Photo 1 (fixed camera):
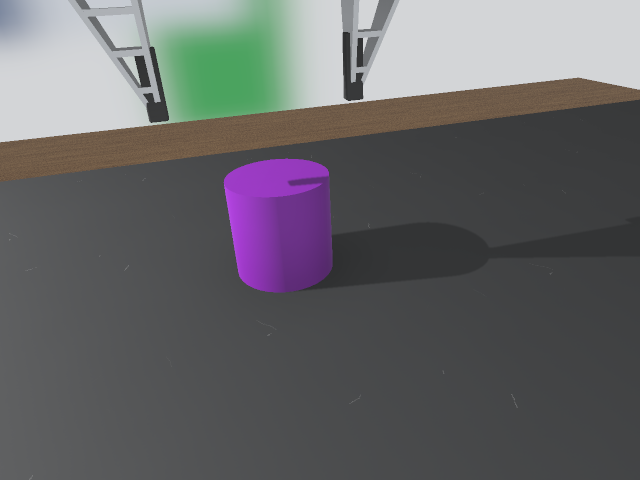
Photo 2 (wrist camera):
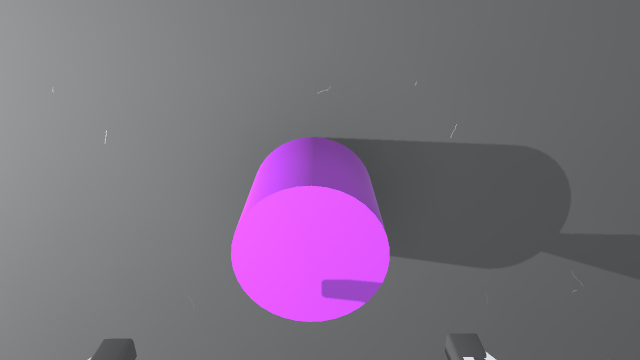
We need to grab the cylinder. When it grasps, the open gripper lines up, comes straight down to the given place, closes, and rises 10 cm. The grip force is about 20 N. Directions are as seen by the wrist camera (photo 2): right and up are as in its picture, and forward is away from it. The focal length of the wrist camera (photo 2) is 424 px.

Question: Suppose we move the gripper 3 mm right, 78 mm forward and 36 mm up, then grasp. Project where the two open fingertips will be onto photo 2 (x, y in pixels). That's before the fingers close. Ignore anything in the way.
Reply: (215, 204) and (403, 201)

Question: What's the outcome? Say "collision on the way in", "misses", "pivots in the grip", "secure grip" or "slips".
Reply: secure grip

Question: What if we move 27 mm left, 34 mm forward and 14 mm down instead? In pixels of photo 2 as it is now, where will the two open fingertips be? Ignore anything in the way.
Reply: (103, 348) and (343, 345)

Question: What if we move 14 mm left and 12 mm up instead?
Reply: (86, 305) and (395, 300)

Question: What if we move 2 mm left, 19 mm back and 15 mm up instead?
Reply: (93, 315) and (458, 309)
